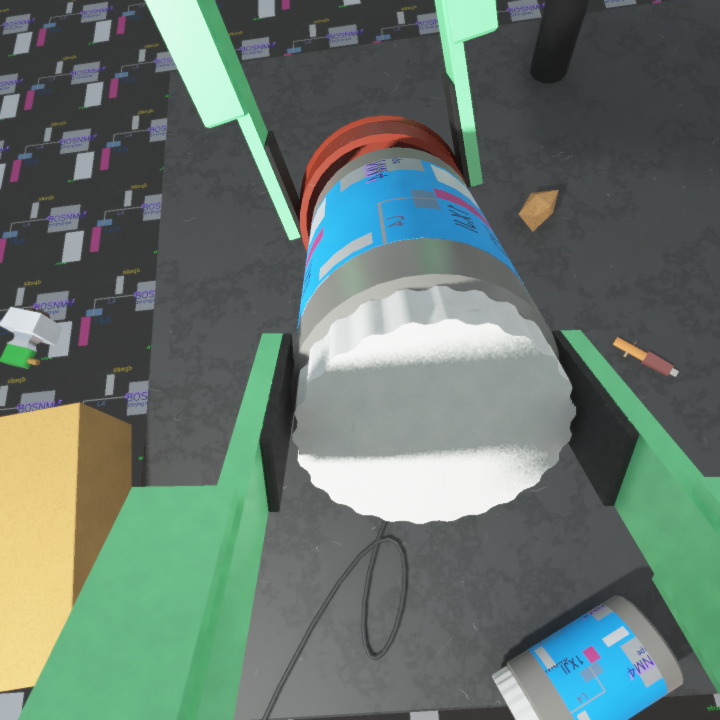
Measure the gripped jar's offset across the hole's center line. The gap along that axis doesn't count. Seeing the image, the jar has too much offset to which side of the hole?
The right

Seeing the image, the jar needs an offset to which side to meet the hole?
The left

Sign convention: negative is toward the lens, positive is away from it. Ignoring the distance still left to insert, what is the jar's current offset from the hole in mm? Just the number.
-2

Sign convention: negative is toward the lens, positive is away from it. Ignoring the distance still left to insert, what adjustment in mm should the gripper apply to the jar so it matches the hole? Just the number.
2

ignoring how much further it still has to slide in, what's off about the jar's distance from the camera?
it's too close
